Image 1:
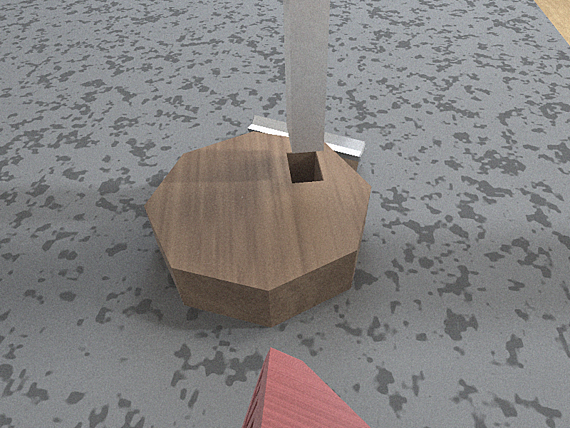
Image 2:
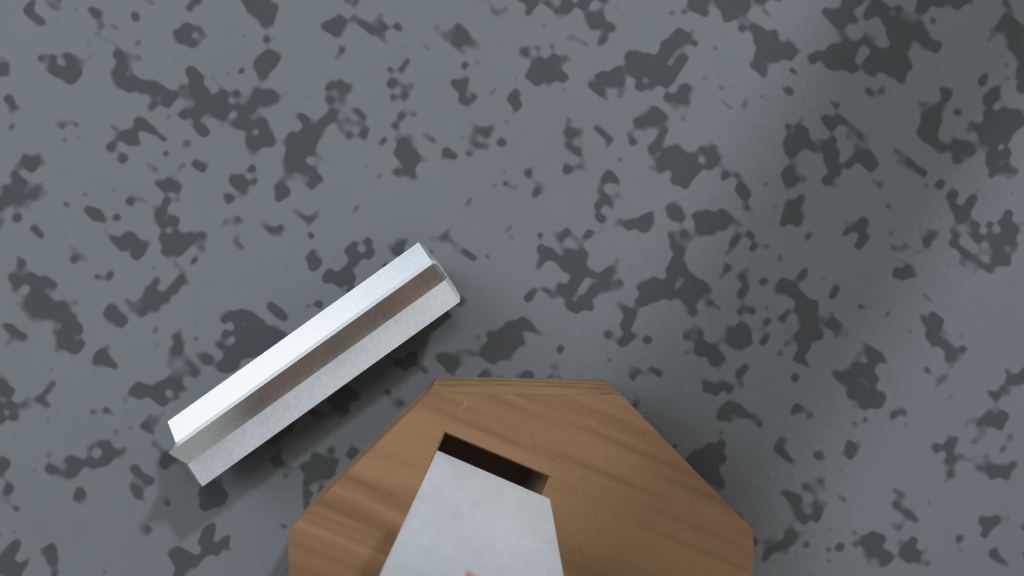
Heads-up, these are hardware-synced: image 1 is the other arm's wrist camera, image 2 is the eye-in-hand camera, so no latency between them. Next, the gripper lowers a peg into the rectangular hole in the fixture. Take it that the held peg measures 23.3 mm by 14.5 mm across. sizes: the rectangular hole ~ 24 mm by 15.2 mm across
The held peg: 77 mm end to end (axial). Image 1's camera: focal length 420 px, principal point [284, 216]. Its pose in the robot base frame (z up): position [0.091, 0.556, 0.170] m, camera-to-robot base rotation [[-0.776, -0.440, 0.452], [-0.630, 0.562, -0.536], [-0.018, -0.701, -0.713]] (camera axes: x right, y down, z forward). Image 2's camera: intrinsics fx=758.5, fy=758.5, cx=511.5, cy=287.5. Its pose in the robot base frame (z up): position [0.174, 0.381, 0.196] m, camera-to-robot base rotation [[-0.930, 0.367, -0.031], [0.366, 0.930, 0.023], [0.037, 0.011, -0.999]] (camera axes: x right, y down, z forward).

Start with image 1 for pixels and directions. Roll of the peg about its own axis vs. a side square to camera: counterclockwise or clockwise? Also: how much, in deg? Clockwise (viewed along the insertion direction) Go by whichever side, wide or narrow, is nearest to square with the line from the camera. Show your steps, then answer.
Across its tip, its midline runs from [289, 139] to [319, 136]
Square to the camera, that would run from [289, 138] to [319, 138]
So it's rolled about 8° counterclockwise
=> counterclockwise, 8°

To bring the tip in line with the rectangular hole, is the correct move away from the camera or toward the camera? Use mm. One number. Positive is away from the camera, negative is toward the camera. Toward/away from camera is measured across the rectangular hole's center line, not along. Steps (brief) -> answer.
Image 1: tip at [304, 138], rectangular hole at [304, 166]
Image 2: tip at [478, 509], rectangular hole at [483, 488]
Let g be the gap along the axis, d the offset away from image 1's camera, and s the offset to the right in image 1
s ≈ -0.1 mm
In image 1 it looks 13.2 mm out along the axis: 0.78 g + 0.63 d = 13.2
In image 2 it looks -0.9 mm across the axis (right is positive): -0.85 d + 0.52 s = -0.9
Solving: g = 16.1 mm, d = 1.0 mm
=> -1.0

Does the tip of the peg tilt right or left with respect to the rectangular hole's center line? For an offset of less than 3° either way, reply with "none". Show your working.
Tip at [304, 138]
50 mm back along its center line: [305, 30]
If it were straight, that would be at [306, 32]
The difference has a component of 1.3 px left
At about 2.54 px/mm, that's 1.3 / 2.54 = 0.5 mm
Its tail end leans asin(0.5 / 50) = 1° that way, so its tip points right
=> none

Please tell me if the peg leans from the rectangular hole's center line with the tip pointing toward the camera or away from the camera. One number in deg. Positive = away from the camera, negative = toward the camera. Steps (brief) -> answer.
If it were straight, the peg would be seen about 55° from end-on
It's seen about 57° from end-on
Its tail end leans 57 - 55 = 2° away from the camera, so its tip points toward the camera
=> -2
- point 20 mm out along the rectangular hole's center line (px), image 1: [304, 132]
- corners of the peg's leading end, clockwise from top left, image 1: [286, 126], [315, 124], [323, 150], [292, 153]
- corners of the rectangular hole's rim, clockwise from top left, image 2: [444, 433], [549, 477], [520, 543], [416, 499]
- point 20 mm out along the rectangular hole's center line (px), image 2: [482, 518]
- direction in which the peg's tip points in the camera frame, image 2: [0.00, 0.00, 1.00]
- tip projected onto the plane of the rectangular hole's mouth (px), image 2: [478, 486]
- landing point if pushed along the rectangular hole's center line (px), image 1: [303, 164]
